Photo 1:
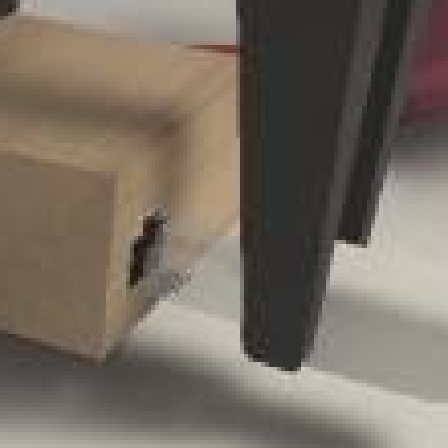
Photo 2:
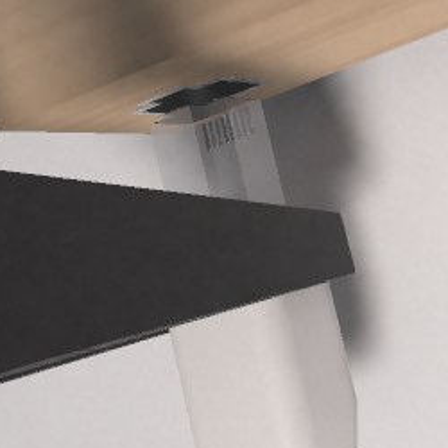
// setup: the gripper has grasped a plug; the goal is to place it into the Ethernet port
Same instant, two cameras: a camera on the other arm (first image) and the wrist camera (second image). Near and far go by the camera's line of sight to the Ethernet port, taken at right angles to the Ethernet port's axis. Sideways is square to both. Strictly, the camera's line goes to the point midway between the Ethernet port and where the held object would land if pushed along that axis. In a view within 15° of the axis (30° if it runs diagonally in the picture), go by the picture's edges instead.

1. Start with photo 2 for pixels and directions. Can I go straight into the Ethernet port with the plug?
Yes. It's lined up and straight, so push it straight in.
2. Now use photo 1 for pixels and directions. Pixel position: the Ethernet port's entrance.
[147, 252]
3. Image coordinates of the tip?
[157, 258]
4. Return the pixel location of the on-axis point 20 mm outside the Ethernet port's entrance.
[285, 289]
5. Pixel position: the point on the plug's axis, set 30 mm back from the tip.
[372, 316]
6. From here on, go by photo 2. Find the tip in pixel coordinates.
[205, 111]
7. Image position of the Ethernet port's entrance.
[201, 97]
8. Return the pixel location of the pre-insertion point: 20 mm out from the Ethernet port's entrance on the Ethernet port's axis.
[238, 252]
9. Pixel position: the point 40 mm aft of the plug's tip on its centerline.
[279, 427]
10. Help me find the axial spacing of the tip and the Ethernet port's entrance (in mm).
2 mm
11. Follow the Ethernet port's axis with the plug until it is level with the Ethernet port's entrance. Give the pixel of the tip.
[202, 98]
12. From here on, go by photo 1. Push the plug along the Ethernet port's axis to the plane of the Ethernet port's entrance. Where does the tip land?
[146, 255]
